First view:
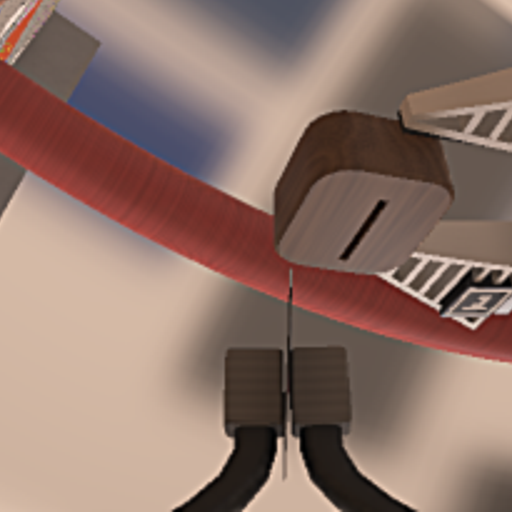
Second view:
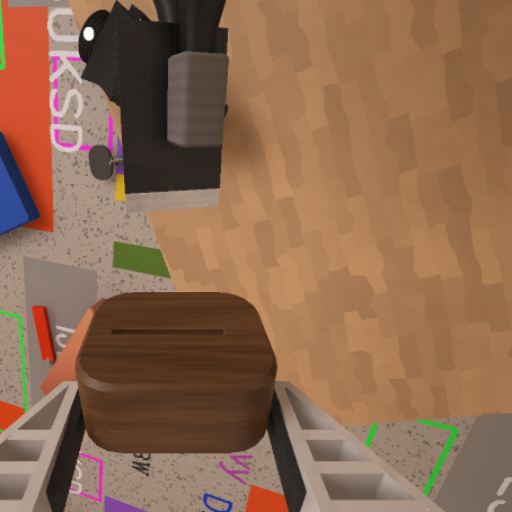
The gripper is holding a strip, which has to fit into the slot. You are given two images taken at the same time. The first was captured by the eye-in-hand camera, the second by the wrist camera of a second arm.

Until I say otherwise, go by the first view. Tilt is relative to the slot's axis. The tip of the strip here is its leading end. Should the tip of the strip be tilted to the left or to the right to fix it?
The tip should be tilted to the left.
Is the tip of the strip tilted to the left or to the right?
The tip is tilted to the right.
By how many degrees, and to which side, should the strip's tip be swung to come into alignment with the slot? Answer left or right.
3 degrees, left
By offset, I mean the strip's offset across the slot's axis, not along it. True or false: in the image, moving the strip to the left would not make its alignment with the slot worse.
False
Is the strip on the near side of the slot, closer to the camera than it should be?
Yes
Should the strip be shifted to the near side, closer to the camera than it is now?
No
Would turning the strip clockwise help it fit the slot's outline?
Yes.
